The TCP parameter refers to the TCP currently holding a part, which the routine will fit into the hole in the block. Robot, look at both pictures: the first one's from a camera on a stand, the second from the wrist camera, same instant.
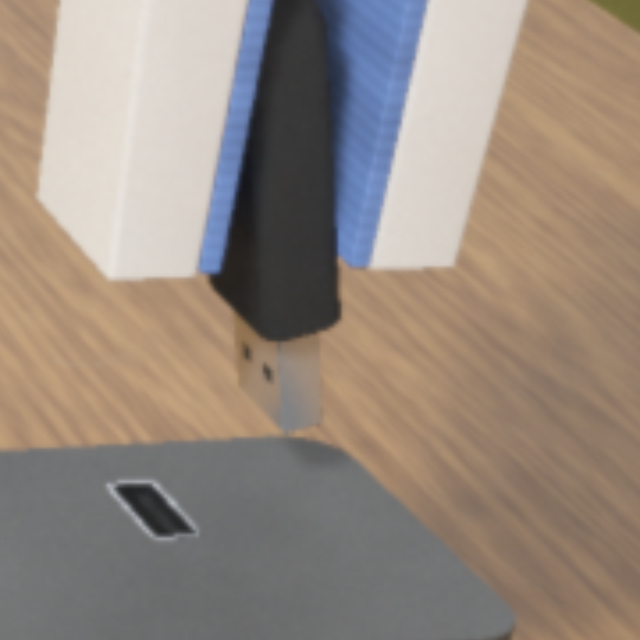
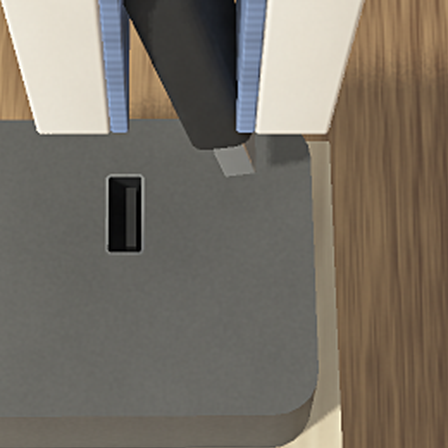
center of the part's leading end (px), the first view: (280, 405)
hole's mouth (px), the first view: (153, 509)
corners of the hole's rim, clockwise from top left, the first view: (108, 485), (151, 482), (199, 534), (155, 537)
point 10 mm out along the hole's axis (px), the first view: (168, 421)
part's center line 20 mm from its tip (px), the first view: (270, 235)
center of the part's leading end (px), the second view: (240, 138)
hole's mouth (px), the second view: (125, 214)
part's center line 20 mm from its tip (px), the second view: (208, 62)
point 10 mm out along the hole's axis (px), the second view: (122, 180)
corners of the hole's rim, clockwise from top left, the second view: (108, 176), (141, 176), (141, 252), (108, 252)
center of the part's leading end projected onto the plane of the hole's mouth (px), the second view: (238, 164)
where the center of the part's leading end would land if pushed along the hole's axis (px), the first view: (268, 468)
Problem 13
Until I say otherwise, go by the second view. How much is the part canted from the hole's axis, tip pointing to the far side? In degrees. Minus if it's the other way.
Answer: 1
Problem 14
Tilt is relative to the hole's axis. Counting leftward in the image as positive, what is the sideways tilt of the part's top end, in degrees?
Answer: 14°
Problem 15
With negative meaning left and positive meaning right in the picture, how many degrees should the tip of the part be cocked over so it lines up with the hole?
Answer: -14°
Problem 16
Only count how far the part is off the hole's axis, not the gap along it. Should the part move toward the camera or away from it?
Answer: toward
